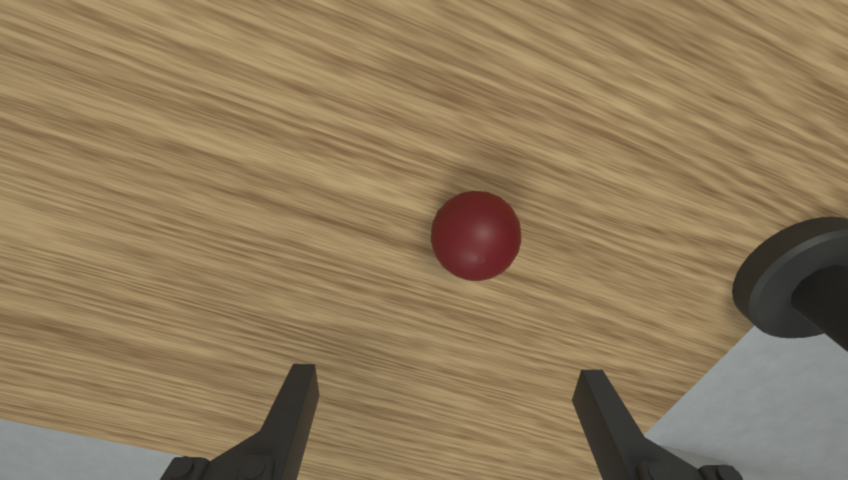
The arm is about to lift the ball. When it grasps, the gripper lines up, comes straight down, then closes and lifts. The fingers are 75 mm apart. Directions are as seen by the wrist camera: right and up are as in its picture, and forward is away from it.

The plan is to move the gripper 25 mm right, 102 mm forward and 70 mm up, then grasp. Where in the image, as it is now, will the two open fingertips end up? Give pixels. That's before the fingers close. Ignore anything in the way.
[413, 186] and [551, 189]

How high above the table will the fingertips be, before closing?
31 mm

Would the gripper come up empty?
Yes.

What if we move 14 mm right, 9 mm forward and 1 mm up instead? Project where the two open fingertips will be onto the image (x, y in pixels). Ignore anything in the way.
[371, 365] and [611, 370]
